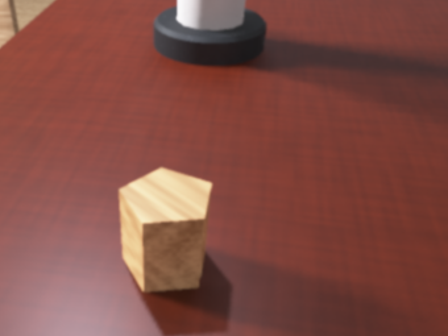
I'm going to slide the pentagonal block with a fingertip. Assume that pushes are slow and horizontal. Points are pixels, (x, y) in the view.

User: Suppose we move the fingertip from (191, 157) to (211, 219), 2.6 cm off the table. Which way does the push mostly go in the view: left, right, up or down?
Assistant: down

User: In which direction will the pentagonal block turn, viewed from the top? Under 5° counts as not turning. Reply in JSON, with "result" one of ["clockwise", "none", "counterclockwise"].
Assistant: {"result": "clockwise"}
